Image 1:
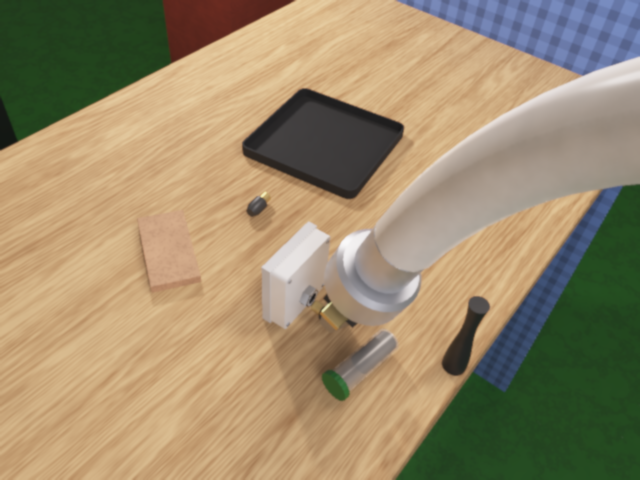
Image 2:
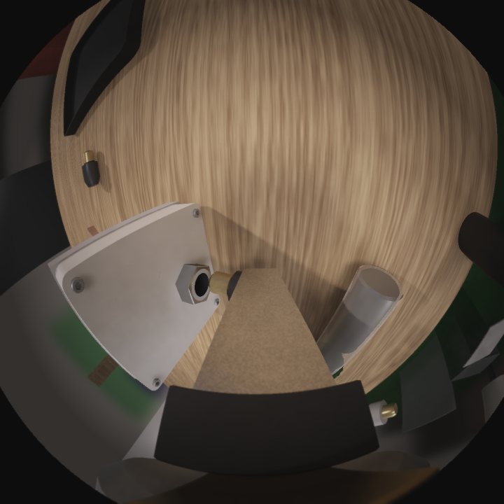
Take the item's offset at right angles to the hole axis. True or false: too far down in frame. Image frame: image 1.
True

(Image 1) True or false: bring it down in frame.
False

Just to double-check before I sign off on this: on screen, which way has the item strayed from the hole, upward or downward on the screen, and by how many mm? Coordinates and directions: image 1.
Downward, 4.8 mm

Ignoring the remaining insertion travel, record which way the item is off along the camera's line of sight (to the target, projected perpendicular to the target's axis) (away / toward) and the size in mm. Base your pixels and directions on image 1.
Away, 4.4 mm

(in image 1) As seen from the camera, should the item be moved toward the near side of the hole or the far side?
near
